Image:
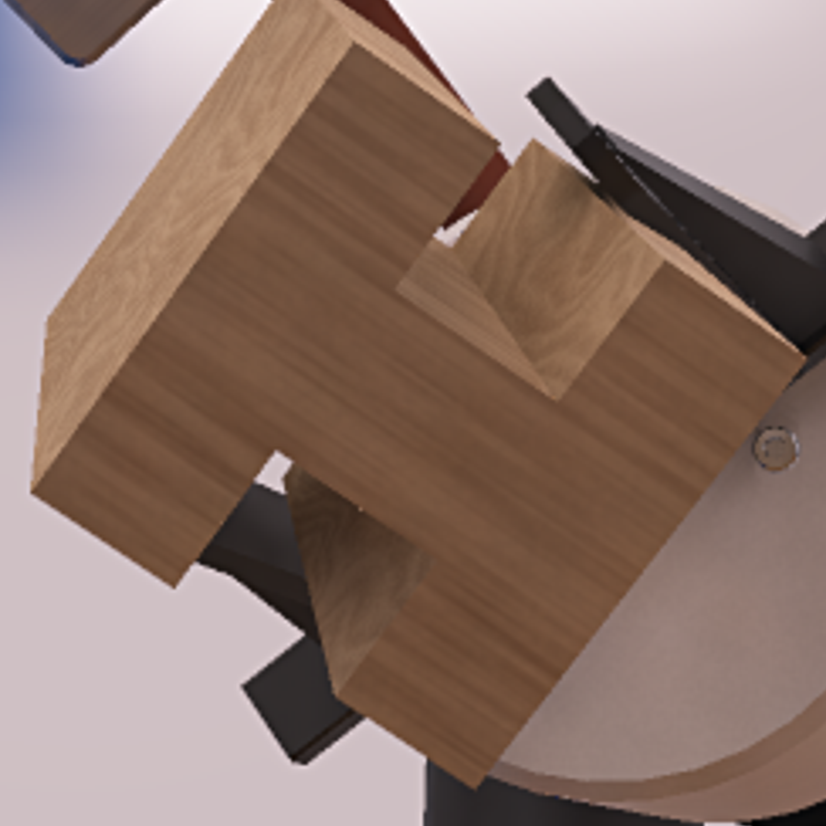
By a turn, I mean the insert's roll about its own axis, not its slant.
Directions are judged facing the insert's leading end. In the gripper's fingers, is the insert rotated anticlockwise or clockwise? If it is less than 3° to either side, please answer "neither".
anticlockwise
